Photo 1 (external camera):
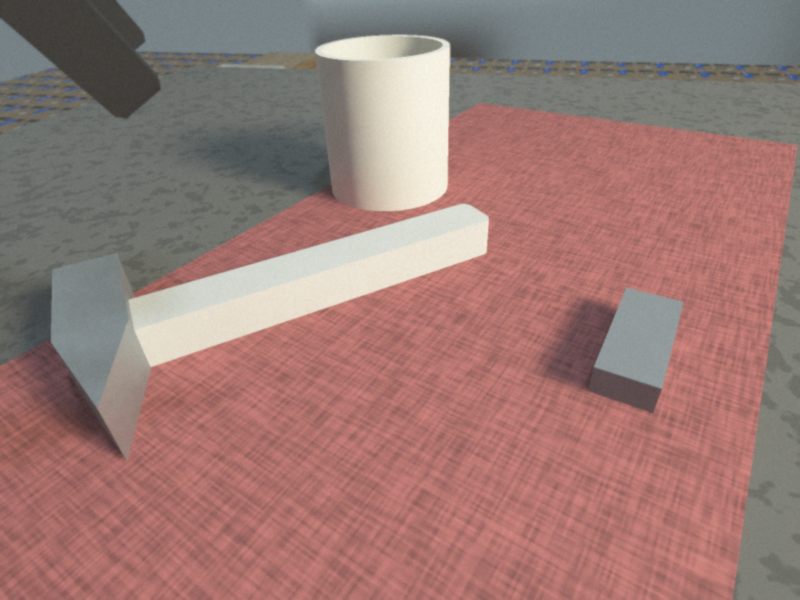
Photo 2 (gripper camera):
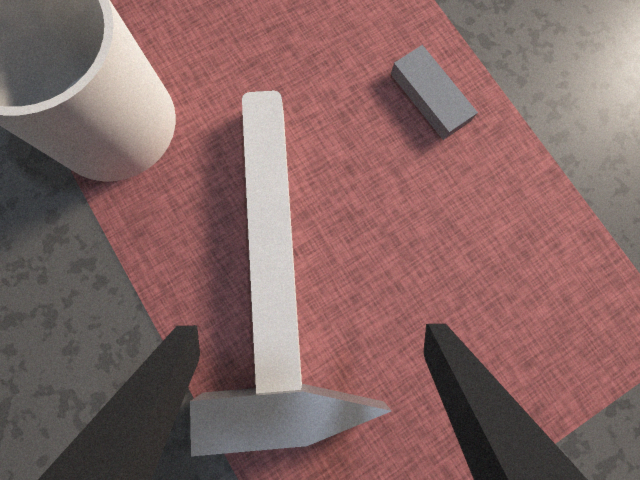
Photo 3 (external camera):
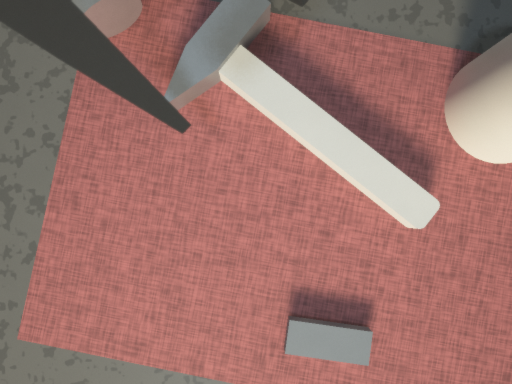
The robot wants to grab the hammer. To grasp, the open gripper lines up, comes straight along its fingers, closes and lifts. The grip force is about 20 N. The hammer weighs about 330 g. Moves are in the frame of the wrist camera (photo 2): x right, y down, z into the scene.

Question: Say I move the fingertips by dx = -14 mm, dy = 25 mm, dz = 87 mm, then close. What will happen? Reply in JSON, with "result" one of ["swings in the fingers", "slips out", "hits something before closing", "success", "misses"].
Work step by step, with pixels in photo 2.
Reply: Open fingertips: [220, 349] and [353, 348]
Their height above the table: 8 mm
Way in: clear.
The fingers overlap it by 14 mm from their tips.
Width at the pads: 20 mm
Once gripped, the pads press on it head-on.
Weight: about 330 g
Center of mass: [274, 396]
The pads can hold that.
Answer: {"result": "success"}

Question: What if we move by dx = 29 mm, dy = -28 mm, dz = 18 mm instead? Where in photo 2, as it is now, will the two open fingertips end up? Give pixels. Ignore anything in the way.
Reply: [300, 241] and [496, 241]

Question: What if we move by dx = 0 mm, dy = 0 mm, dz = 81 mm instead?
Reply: [246, 300] and [383, 299]
